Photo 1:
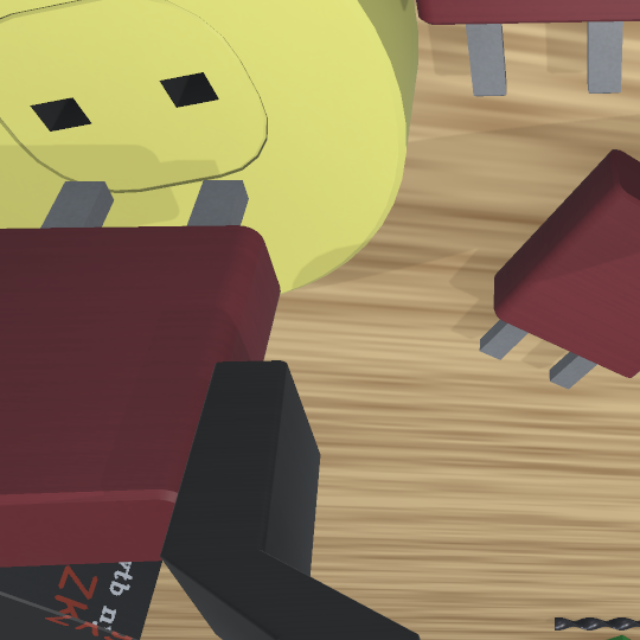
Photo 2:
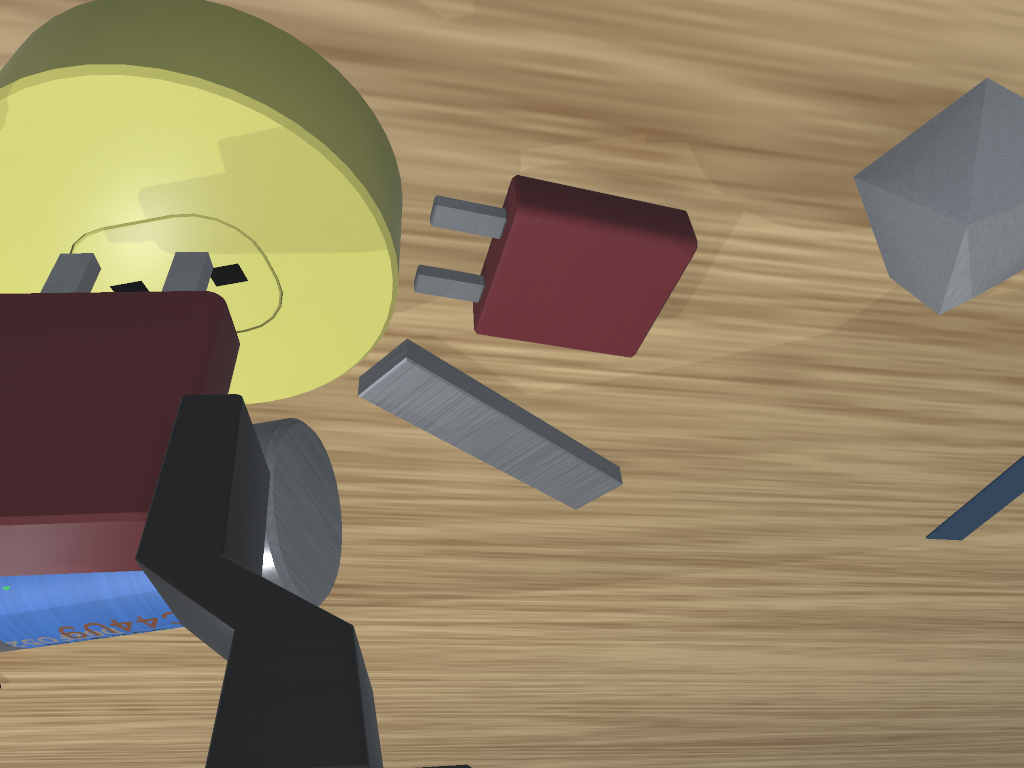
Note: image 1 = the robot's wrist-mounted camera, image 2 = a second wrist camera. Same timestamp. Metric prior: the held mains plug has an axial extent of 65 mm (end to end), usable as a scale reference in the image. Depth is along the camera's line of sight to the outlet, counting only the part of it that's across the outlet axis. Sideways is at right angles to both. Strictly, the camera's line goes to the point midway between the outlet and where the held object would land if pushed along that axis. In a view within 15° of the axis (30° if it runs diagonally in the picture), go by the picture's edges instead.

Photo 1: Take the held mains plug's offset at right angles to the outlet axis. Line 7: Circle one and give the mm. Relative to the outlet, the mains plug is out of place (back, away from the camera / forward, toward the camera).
Back, away from the camera, 8 mm
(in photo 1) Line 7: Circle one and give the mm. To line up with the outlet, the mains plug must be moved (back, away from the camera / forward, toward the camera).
Forward, toward the camera, 8 mm
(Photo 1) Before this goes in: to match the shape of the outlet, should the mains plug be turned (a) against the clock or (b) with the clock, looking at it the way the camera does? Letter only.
a
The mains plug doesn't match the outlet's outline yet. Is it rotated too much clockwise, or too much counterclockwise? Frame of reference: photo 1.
It's rotated too much clockwise.
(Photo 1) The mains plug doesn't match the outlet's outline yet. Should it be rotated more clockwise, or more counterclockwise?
It should be rotated more counterclockwise.
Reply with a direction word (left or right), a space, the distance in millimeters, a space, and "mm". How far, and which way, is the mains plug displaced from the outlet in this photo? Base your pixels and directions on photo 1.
right 9 mm
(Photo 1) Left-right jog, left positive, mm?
9 mm
